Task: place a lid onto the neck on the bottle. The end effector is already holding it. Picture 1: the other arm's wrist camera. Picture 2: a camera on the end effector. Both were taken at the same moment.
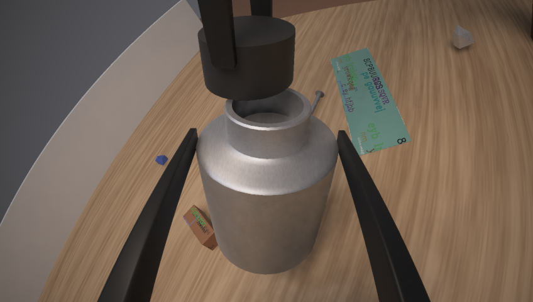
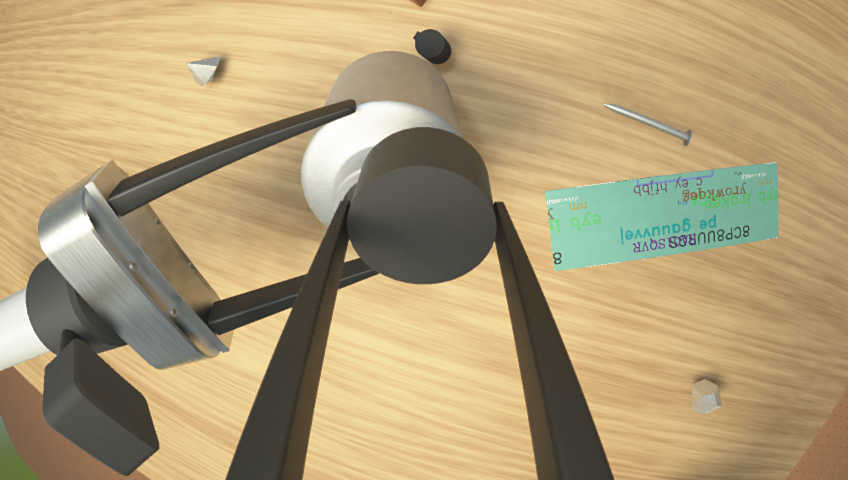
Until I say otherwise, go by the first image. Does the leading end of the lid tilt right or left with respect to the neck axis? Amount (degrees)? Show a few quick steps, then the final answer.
Leading end at (248, 76)
20 mm back along its center line: (247, 42)
If it were straight, that would be at (248, 41)
The difference has a component of 0.9 px left
At about 1.99 px/mm, that's 0.9 / 1.99 = 0.5 mm
Its tail end leans asin(0.5 / 20) = 1° that way, so its leading end points right
Answer: 1° right

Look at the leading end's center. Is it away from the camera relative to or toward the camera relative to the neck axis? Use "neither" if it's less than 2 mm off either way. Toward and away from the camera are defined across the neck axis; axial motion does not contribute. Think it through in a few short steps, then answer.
The first image: leading end at (248, 76), neck at (267, 103)
The second image: leading end at (424, 185), neck at (385, 212)
Let g be the gap along the axis, d the offset away from the first image's camera, and s the offset to the right in the first image
s ≈ -9.7 mm
In the first image it looks 14.5 mm out along the axis: 0.87 g + 0.5 d + 0.02 s = 14.5
In the second image it looks 13.9 mm across the axis (right is positive): 0.91 d + 0.41 s = 13.9
Solving: g = 5.6 mm, d = 19.6 mm
Answer: Away

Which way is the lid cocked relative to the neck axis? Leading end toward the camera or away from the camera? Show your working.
If it were straight, the lid would be seen about 66° from end-on
It's seen about 61° from end-on
Its tail end leans 66 - 61 = 5° toward the camera, so its leading end points away from the camera
Answer: Away
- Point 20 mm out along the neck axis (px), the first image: (268, 65)
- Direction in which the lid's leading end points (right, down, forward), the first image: [0.01, 0.71, 0.70]
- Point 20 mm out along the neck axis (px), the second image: (383, 244)
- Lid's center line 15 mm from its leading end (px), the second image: (422, 209)
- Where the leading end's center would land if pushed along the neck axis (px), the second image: (423, 177)
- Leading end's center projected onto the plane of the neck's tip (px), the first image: (249, 85)

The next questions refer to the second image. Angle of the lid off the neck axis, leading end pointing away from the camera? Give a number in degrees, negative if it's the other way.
0

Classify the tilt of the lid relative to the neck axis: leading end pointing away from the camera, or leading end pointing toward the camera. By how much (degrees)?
0°

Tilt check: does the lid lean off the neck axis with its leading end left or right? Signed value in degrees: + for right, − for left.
5

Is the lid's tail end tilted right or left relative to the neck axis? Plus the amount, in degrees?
5° left
